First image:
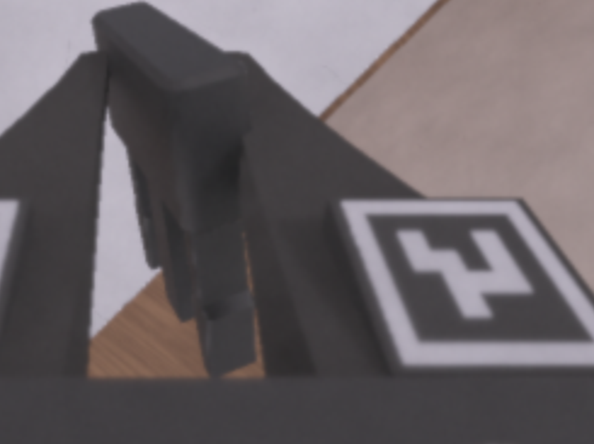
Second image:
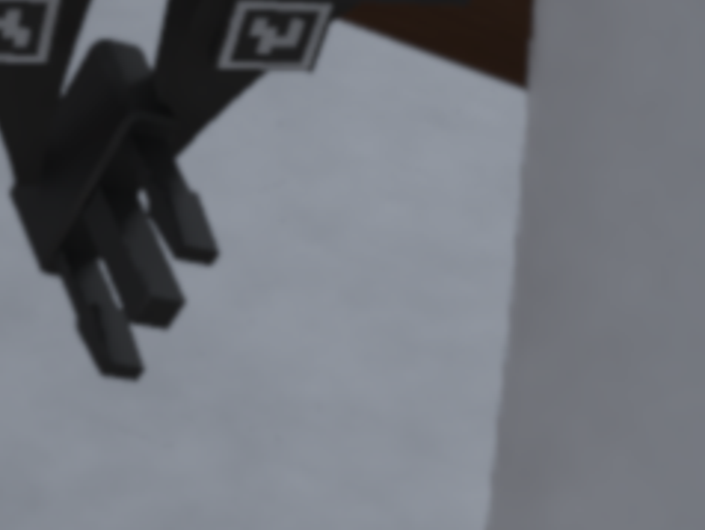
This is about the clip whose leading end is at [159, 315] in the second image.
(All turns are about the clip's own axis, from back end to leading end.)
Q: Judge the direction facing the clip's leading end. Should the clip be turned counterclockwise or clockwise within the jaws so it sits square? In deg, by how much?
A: 19° counterclockwise
